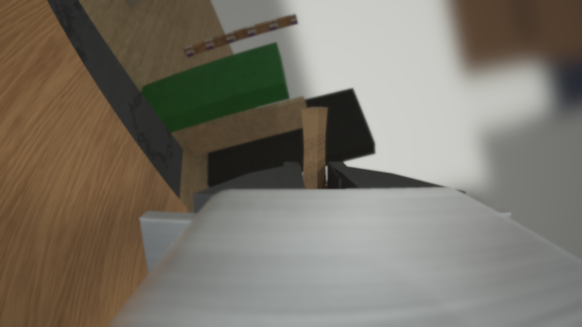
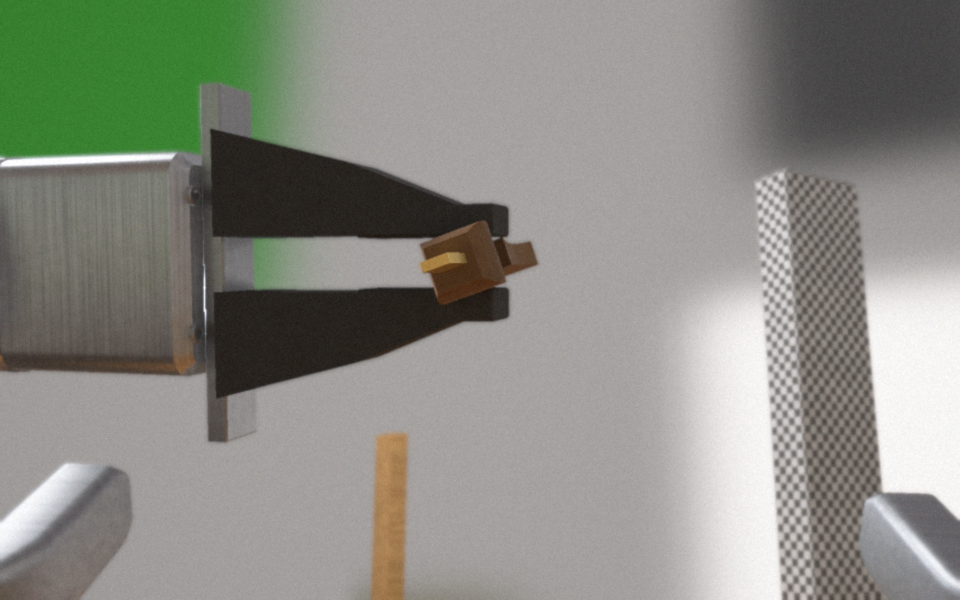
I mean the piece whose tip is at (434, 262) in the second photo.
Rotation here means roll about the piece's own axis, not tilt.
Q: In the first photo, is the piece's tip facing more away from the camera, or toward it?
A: away

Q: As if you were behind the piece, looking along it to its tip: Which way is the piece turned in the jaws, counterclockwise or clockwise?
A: clockwise

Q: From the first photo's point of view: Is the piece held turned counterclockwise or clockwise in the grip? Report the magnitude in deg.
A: 19° clockwise

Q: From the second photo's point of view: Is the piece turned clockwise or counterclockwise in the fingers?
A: counterclockwise

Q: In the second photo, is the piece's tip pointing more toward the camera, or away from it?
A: toward

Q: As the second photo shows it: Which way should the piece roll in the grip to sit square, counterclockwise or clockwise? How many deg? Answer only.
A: 19° clockwise
